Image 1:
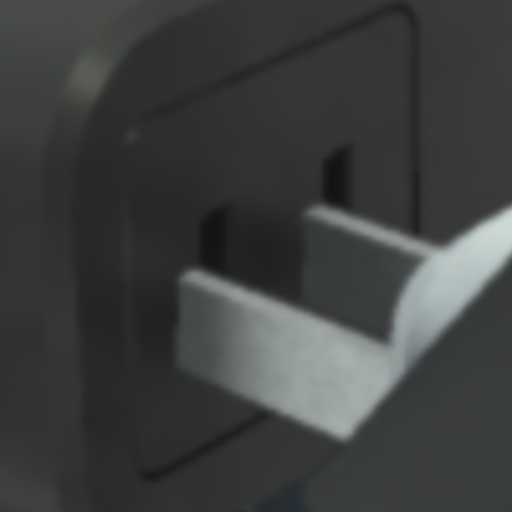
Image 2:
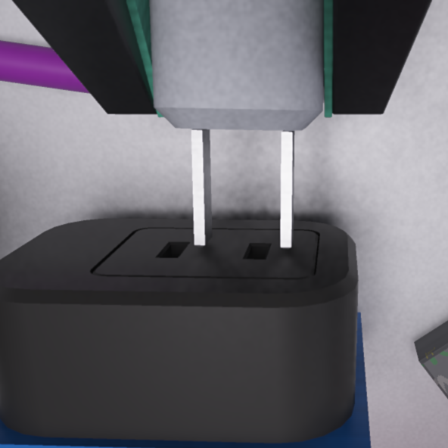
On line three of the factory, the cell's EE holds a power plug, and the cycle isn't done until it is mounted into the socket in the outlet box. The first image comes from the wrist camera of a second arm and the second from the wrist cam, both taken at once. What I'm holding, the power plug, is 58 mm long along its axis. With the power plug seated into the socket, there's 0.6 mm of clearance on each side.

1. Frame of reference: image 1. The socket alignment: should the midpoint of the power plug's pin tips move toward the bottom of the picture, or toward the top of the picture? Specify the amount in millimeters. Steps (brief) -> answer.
Tip at (244, 283), socket at (279, 236)
Gap along the axis ≈ 0.5 mm
Pushed straight in, it lands at (238, 281)
Its miss has a component of 53.9 px toward the bottom of the picture
Scale that way ≈ 15.51 px/mm
Offset = 53.9 / 15.51 = 3.5 mm
=> up, 3.5 mm
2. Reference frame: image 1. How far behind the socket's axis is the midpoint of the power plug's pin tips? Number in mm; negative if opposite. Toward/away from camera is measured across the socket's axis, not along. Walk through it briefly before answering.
Image 1: tip at (244, 283), socket at (279, 236)
Image 2: tip at (245, 244), socket at (215, 250)
Let g be the gap along the axis, d the offset away from image 1's camera, and s the offset downward in image 1
s ≈ 3.5 mm
In image 1 it looks -1.3 mm out along the axis: 0.83 g + 0.56 d - 0.01 s = -1.3
In image 2 it looks 4.6 mm across the axis (right is positive): -0.78 d + 0.63 s = 4.6
Solving: g = 0.5 mm, d = -3.1 mm
=> -3.1
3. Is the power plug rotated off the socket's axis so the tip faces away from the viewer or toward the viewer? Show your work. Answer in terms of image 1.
If it were straight, the power plug would be seen about 55° from end-on
It's seen about 57° from end-on
Its rear end leans 57 - 55 = 2° away from the viewer, so its tip points toward the viewer
=> toward
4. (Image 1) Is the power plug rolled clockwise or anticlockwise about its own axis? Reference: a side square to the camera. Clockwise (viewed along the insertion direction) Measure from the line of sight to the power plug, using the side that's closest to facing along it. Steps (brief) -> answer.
Across its tip, its midline runs from (242, 326) to (247, 239)
Square to the camera, that would run from (226, 328) to (263, 237)
So it's rolled about 33° anticlockwise
=> anticlockwise
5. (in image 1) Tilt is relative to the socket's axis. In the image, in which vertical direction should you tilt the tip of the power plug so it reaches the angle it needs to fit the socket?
Down
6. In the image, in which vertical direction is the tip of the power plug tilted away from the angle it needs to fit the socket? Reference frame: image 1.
Up
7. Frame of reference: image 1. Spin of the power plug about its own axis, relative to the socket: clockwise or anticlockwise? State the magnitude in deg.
anticlockwise, 1°
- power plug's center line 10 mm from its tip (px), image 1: (373, 334)
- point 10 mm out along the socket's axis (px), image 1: (409, 271)
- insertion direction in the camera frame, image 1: [-0.67, -0.21, 0.71]
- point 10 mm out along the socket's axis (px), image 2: (212, 184)
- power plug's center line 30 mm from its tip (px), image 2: (243, 33)
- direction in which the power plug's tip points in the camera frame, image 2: [-0.02, 0.96, 0.26]
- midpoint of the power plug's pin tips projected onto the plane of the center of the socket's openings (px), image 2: (245, 247)
